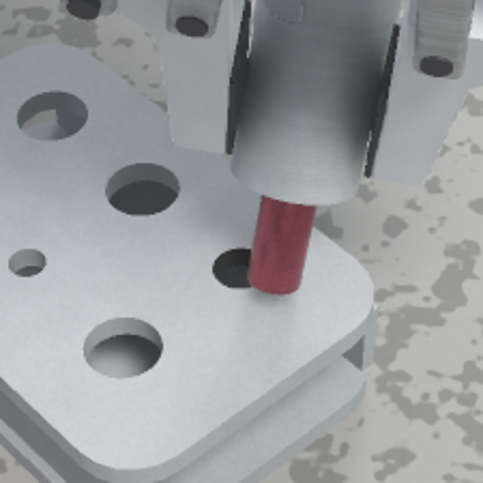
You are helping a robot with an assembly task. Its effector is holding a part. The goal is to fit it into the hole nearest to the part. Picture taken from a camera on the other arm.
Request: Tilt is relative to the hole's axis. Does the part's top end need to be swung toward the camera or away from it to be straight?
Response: The top end needs to be swung toward the camera.

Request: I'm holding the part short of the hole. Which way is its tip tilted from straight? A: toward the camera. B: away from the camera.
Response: A

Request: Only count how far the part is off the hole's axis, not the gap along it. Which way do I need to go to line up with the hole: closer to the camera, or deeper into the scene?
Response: Deeper into the scene.

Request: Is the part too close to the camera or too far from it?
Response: Too close

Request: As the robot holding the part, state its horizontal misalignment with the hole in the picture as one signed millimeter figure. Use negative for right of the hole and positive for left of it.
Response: -5.8 mm

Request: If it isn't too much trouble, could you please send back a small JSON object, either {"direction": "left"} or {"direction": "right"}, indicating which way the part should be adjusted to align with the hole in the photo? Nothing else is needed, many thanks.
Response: {"direction": "left"}

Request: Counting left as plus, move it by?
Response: 5.8 mm

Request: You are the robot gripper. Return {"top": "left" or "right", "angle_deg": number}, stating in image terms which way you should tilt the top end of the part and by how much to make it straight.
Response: {"top": "left", "angle_deg": 10.0}
